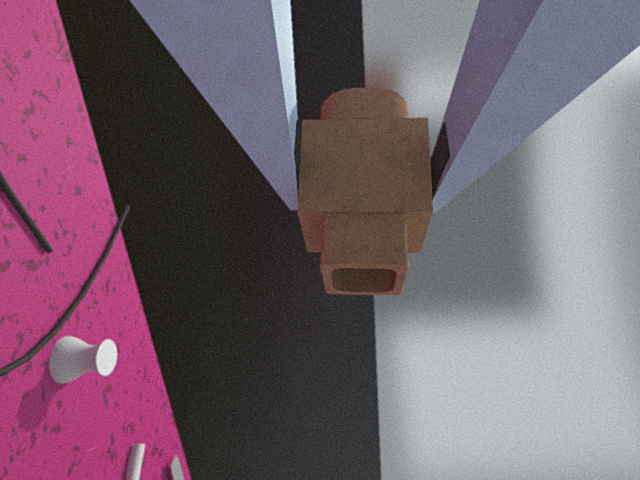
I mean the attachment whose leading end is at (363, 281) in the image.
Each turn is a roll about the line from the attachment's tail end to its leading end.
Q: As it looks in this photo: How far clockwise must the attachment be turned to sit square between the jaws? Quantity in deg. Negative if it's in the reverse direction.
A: 4

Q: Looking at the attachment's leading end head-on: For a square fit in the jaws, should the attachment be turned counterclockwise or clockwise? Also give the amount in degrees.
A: 4° clockwise

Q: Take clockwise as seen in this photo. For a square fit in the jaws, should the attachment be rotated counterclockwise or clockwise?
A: clockwise
